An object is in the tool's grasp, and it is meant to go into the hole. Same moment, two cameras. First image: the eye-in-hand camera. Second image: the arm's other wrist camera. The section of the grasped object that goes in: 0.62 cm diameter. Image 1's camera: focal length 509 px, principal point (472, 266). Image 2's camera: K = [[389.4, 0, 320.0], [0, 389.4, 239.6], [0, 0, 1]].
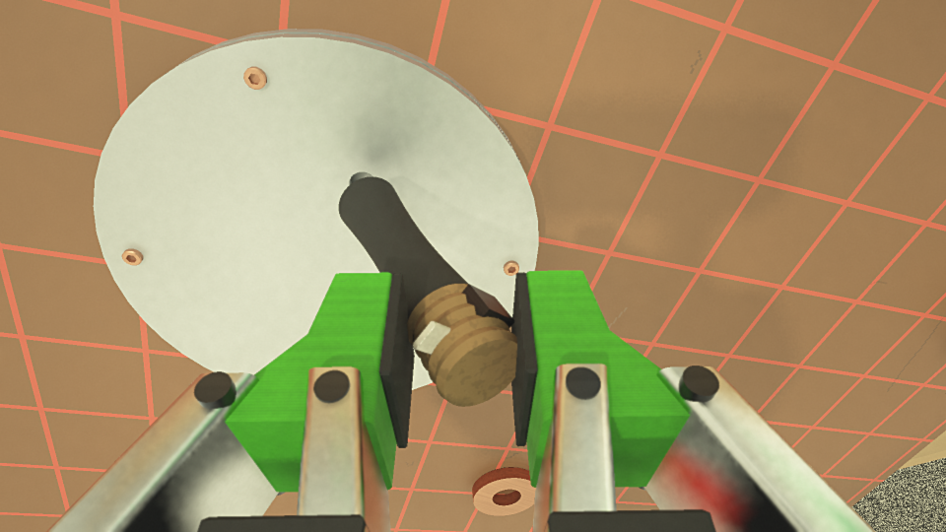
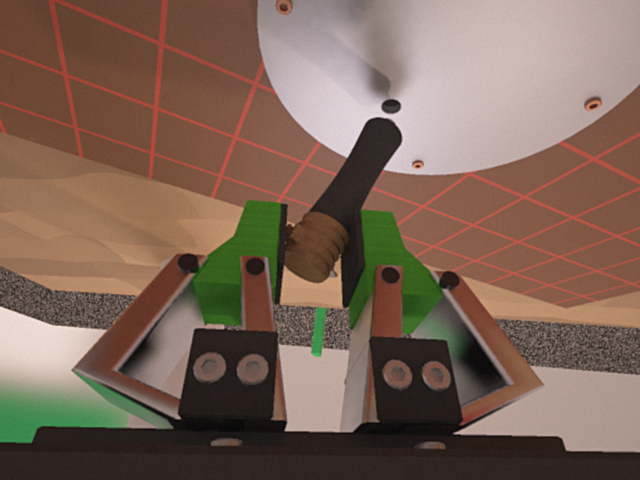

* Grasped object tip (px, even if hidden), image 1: (361, 194)
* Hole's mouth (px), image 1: (362, 184)
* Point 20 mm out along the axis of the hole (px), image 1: (357, 223)
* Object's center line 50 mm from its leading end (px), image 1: (444, 315)
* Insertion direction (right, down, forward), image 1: [-0.11, -0.58, 0.81]
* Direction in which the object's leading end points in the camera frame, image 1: [-0.46, -0.54, 0.70]
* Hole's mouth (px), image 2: (391, 106)
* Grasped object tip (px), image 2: (388, 124)
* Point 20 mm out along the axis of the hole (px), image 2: (389, 149)
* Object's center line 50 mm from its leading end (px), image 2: (326, 227)
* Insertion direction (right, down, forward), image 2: [0.11, -0.89, 0.45]
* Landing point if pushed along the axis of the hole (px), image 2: (389, 109)
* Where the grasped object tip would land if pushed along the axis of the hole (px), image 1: (363, 180)
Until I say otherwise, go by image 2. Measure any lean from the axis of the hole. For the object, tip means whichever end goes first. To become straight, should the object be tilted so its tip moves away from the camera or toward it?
It should be tilted so its tip moves toward the camera.
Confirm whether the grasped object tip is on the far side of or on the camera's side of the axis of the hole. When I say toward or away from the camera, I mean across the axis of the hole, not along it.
Far side
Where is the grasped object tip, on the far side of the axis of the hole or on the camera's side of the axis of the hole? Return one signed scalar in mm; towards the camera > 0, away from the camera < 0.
-1
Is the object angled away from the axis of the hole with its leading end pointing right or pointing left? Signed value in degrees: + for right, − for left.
20
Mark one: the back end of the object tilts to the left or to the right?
left
